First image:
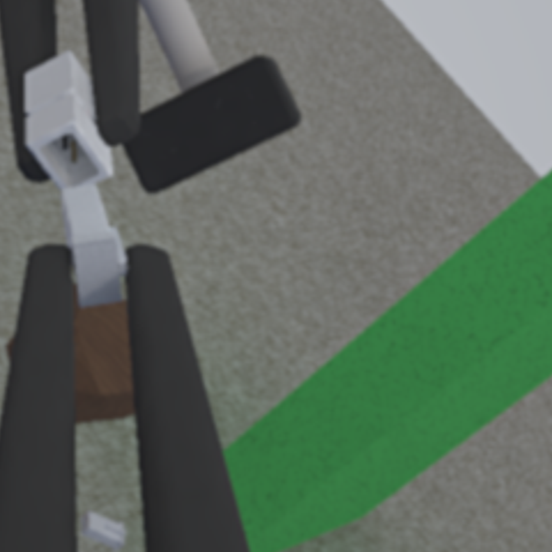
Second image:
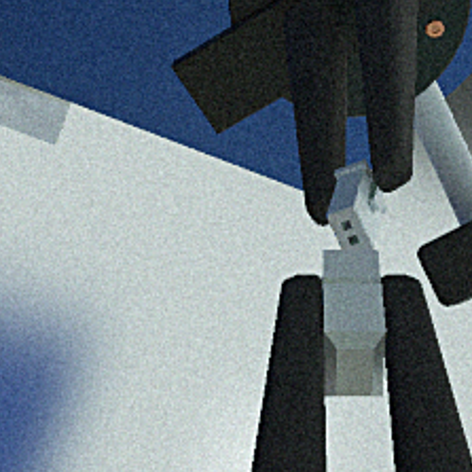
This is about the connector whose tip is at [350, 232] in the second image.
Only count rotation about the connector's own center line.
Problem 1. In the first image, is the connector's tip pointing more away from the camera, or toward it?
away
